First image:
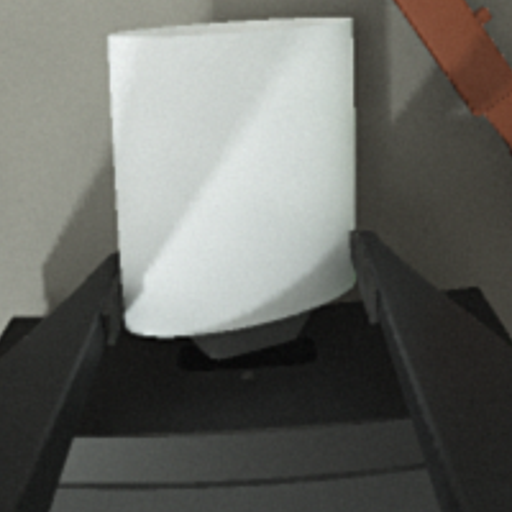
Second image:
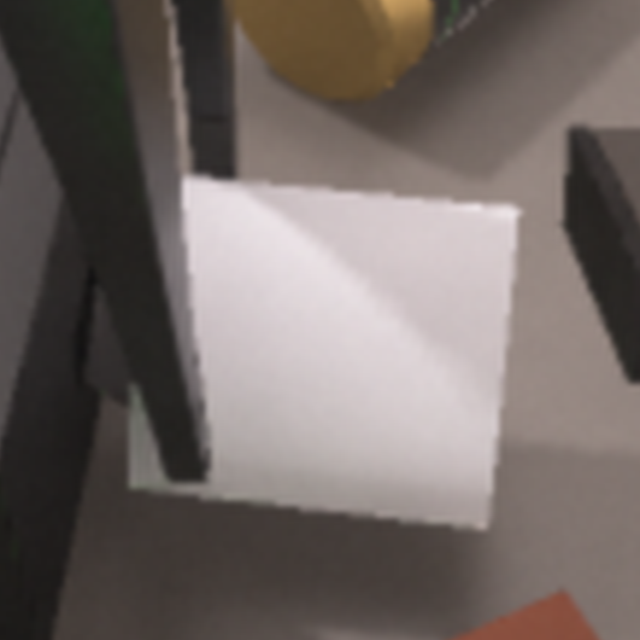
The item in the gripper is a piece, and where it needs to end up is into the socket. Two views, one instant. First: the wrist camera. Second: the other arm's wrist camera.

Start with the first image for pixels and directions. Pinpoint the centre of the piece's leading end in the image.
[247, 341]
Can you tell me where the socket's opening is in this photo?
[248, 352]
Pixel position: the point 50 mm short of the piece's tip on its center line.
[238, 65]
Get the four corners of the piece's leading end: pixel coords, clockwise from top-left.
[194, 343], [277, 322], [300, 337], [215, 360]
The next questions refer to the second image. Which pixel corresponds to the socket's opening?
[91, 308]
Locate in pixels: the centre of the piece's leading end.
[98, 323]
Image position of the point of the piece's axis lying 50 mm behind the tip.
[455, 361]
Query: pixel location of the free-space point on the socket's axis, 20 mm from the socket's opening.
[234, 317]
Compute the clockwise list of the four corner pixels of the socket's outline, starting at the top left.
[101, 219], [109, 271], [81, 400], [71, 350]
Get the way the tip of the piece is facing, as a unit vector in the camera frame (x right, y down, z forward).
[-0.99, -0.10, 0.11]
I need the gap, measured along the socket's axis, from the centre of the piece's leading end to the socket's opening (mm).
0.6 mm
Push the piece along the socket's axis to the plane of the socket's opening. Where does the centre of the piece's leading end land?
[94, 322]
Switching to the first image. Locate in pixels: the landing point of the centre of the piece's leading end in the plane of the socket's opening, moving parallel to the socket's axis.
[248, 344]
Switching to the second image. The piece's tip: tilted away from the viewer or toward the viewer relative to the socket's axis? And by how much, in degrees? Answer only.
Away, 1°
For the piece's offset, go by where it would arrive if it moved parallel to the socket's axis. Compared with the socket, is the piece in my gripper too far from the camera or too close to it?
It's too far from the camera.
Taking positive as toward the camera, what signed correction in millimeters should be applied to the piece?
+2.5 mm
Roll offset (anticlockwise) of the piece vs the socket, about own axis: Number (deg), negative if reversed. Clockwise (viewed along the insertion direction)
29
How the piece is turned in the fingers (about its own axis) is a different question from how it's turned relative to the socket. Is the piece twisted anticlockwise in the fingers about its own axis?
Yes
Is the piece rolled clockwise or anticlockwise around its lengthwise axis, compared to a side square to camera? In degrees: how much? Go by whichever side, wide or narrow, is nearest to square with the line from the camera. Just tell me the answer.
Clockwise, 8°
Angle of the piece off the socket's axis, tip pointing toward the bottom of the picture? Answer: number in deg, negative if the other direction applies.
-3
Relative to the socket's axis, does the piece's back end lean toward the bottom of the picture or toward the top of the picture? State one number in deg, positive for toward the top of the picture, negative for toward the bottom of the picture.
-3
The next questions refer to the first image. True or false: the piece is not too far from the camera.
False
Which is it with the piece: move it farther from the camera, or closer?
Move it closer to the camera, 3.1 mm.
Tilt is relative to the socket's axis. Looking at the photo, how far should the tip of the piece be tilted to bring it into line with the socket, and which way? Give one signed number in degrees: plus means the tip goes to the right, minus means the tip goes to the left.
3°
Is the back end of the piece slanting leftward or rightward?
It slants rightward.
